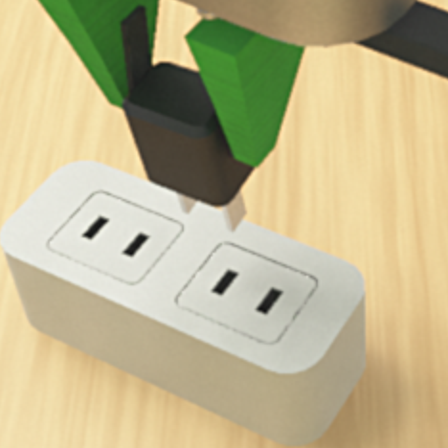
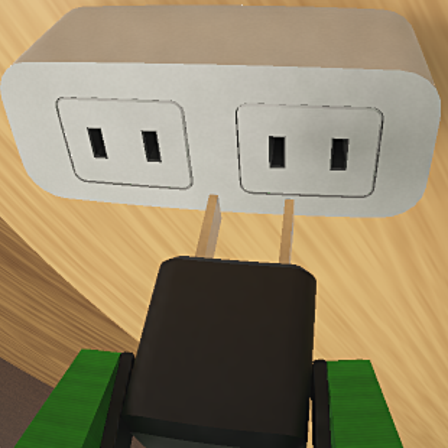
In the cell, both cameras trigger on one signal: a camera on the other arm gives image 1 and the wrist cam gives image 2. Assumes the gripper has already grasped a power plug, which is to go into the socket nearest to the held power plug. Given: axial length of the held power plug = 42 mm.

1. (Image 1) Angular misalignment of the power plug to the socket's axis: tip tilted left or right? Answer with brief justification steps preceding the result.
Tip at (215, 213)
30 mm back along its center line: (190, 131)
If it were straight, that would be at (201, 120)
The difference has a component of 11.9 px left
At about 4.62 px/mm, that's 11.9 / 4.62 = 2.6 mm
Its back end leans asin(2.6 / 30) = 5° that way, so its tip points right
=> right
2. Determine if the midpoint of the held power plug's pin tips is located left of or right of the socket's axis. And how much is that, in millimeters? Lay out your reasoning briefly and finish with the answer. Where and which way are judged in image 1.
Tip at (215, 213), socket at (247, 291)
Gap along the axis ≈ 20.2 mm
Pushed straight in, it lands at (223, 269)
Its miss has a component of 20.4 px left
Scale that way ≈ 4.07 px/mm
Offset = 20.4 / 4.07 = 5.0 mm
=> left, 5.0 mm
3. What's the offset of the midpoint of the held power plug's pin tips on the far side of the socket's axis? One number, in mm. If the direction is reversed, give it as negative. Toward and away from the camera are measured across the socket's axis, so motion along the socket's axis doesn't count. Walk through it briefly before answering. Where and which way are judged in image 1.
Image 1: tip at (215, 213), socket at (247, 291)
Image 2: tip at (252, 207), socket at (308, 153)
Let g be the gap along the axis, d the offset away from image 1's camera, and s the offset to the right in image 1
s ≈ -5.0 mm
In image 1 it looks 19.2 mm out along the axis: 0.64 g + 0.77 d + 0.01 s = 19.2
In image 2 it looks 9.6 mm out along the axis: 0.61 g - 0.62 d - 0.49 s = 9.6
Solving: g = 20.1 mm, d = 8.3 mm
=> 8.3
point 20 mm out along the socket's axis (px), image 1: (240, 237)
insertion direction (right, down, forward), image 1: [0.03, 0.68, 0.73]
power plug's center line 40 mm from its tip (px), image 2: (216, 440)
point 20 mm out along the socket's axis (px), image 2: (305, 223)
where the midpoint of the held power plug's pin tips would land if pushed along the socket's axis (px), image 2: (263, 138)
